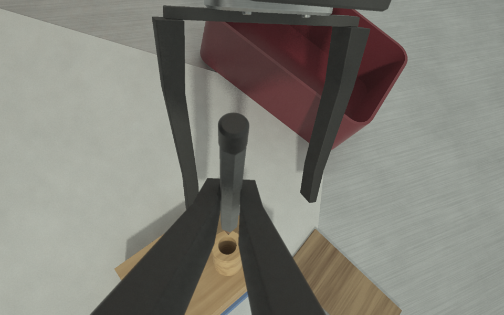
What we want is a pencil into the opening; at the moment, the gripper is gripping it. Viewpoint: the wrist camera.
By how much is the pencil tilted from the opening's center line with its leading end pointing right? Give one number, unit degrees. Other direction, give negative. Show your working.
Leading end at (228, 233)
50 mm back along its center line: (230, 198)
If it were straight, that would be at (226, 190)
The difference has a component of 2.9 px right
At about 2.43 px/mm, that's 2.9 / 2.43 = 1.2 mm
Its rear end leans asin(1.2 / 50) = 1° that way, so its leading end points left
Answer: -1
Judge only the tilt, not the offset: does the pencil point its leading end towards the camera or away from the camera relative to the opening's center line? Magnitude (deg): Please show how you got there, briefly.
If it were straight, the pencil would be seen about 21° from end-on
It's seen about 17° from end-on
Its rear end leans 21 - 17 = 4° towards the camera, so its leading end points away from the camera
Answer: 4° away
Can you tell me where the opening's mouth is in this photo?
(227, 245)
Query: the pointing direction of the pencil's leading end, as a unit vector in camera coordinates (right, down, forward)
[-0.07, 0.49, 0.87]
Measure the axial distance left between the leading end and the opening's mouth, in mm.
18.7
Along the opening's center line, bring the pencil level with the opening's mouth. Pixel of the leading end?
(228, 245)
